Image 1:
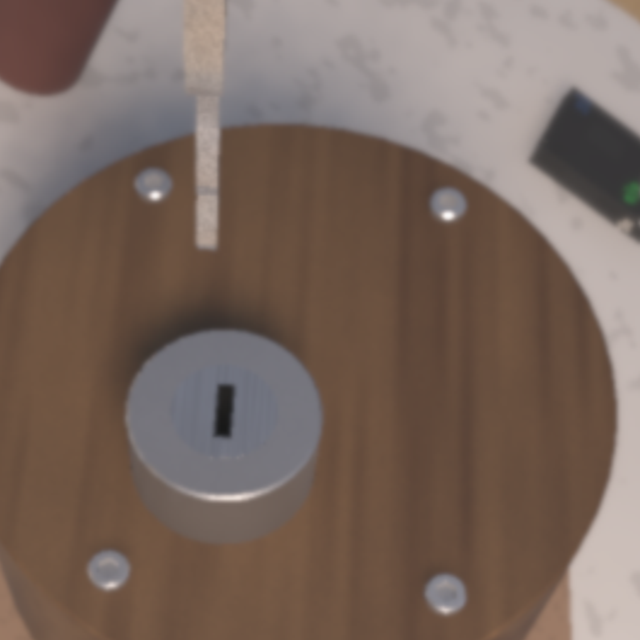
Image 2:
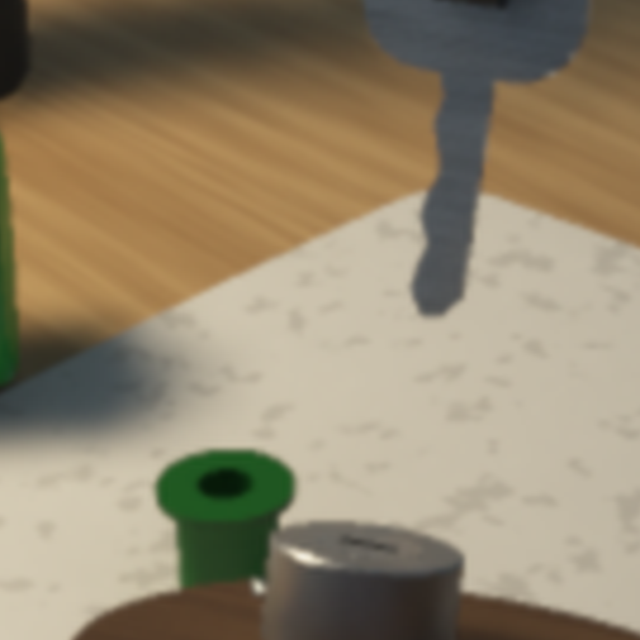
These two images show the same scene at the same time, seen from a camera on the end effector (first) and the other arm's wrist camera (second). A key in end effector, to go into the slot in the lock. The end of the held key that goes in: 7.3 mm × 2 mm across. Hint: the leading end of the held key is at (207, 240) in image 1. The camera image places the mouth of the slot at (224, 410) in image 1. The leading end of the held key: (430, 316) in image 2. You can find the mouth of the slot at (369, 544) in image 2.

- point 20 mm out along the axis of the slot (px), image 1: (226, 319)
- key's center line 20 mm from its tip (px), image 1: (208, 101)
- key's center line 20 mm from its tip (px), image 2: (454, 155)
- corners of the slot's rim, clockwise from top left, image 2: (337, 540), (343, 537), (400, 548), (395, 552)
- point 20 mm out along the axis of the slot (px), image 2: (388, 386)
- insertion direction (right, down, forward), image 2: [-0.12, 0.92, 0.38]
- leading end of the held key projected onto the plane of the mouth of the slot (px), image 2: (401, 546)
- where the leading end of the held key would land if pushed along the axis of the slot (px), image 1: (207, 385)

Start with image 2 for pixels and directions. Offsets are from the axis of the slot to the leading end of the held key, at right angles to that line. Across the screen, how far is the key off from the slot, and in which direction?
4.0 mm to the right

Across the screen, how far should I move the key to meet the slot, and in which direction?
4.0 mm to the left

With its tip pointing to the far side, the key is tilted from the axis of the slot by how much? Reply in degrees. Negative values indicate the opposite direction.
0

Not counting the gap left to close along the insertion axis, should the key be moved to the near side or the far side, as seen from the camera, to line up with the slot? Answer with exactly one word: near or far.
near

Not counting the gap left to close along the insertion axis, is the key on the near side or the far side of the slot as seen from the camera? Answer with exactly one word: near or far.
far

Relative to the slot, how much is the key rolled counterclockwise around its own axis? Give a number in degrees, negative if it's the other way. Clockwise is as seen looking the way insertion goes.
+3

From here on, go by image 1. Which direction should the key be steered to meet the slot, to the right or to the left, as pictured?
It should be steered to the right.

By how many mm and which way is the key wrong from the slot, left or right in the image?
2.2 mm left
